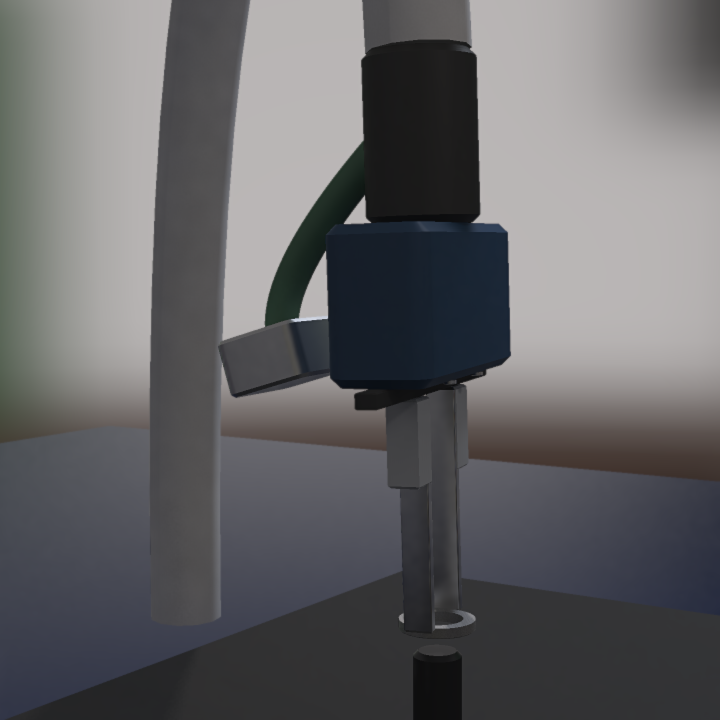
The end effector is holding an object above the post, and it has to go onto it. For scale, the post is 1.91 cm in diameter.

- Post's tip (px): (437, 650)
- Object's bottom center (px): (437, 628)
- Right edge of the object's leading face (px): (475, 629)
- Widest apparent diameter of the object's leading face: 77 px
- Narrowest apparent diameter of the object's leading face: 21 px
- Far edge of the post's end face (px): (437, 644)
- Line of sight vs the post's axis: 73.5°
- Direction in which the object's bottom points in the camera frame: [0.00, 1.00, 0.08]
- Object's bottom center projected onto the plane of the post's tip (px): (437, 650)
